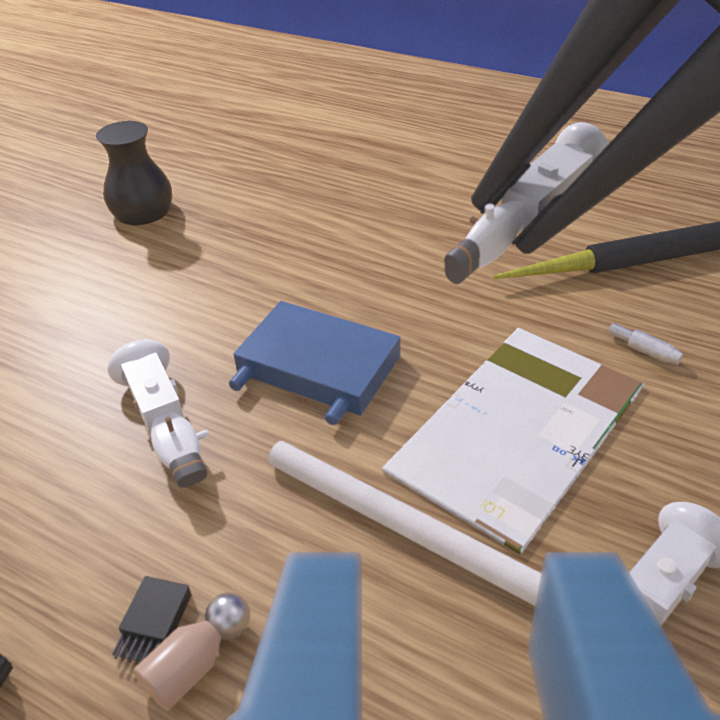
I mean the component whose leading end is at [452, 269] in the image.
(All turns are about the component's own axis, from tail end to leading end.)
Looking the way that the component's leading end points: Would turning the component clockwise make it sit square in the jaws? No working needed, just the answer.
No
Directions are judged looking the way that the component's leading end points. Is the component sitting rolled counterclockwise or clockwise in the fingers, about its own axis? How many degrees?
Clockwise, 28°
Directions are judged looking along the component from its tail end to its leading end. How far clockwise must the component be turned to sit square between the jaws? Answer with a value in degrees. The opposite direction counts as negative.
-28
